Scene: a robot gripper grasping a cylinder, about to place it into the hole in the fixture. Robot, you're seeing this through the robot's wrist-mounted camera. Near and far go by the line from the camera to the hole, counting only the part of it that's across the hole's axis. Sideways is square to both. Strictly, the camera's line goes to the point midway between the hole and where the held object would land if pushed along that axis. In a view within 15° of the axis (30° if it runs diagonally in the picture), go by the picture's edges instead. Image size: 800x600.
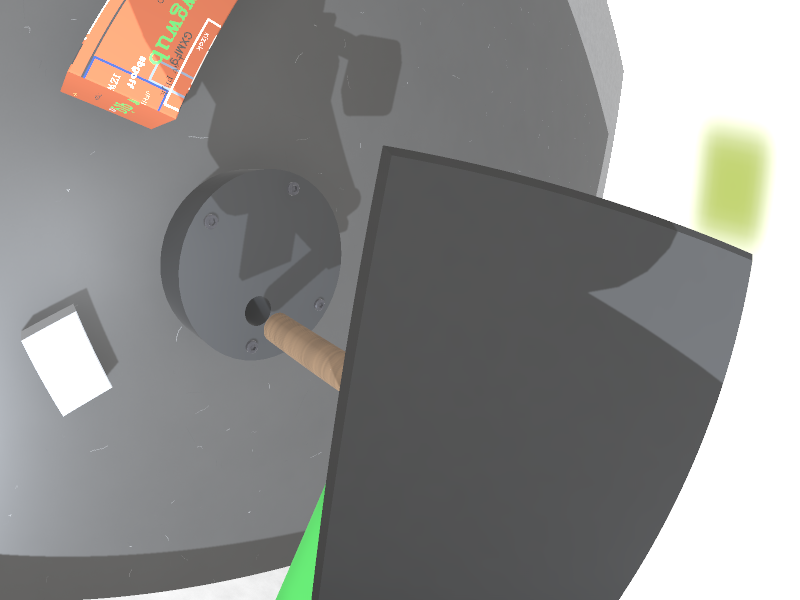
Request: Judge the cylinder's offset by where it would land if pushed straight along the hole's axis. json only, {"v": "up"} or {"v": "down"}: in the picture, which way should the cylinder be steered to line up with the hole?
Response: {"v": "up"}
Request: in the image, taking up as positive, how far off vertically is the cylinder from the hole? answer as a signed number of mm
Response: -3 mm
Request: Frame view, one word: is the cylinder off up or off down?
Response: down
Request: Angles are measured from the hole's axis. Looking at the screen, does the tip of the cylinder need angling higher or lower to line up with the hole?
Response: Lower
